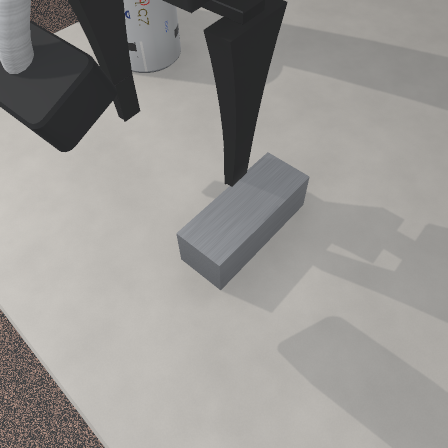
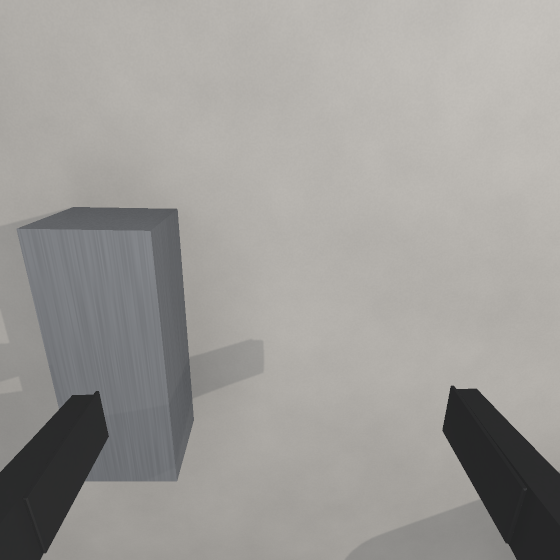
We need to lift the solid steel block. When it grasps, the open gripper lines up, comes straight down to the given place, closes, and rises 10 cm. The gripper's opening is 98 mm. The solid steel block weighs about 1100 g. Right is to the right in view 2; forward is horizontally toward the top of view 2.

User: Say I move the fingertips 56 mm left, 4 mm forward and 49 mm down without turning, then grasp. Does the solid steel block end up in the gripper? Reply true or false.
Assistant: true

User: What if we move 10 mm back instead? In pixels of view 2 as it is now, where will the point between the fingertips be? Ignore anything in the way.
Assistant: (278, 439)

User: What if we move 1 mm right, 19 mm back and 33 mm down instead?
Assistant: (278, 392)

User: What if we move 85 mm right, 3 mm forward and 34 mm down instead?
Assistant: (505, 337)

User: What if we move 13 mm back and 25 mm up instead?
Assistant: (277, 527)
